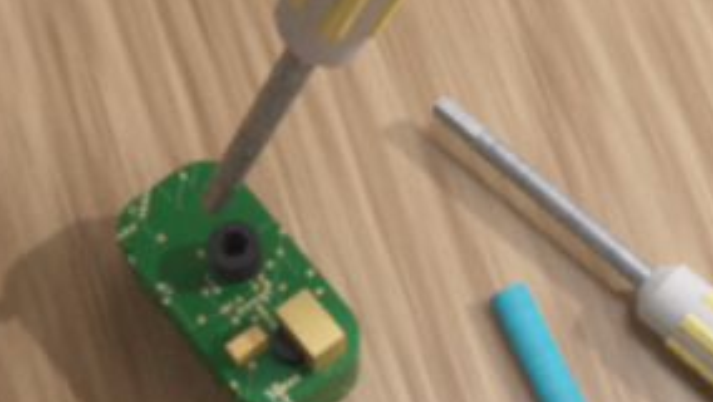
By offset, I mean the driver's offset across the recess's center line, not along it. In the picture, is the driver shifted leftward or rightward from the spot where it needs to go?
It's shifted leftward.
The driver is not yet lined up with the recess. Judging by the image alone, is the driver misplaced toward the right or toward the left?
Toward the left
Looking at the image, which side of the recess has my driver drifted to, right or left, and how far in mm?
Left, 2.0 mm
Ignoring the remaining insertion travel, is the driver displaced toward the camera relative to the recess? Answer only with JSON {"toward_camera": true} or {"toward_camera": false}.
{"toward_camera": false}
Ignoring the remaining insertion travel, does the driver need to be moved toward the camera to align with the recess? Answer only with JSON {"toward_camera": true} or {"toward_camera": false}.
{"toward_camera": true}
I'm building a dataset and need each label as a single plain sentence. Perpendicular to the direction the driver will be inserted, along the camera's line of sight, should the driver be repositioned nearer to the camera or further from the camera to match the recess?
It should be repositioned nearer to the camera.
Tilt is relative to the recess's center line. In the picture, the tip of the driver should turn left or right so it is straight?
right
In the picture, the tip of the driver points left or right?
left
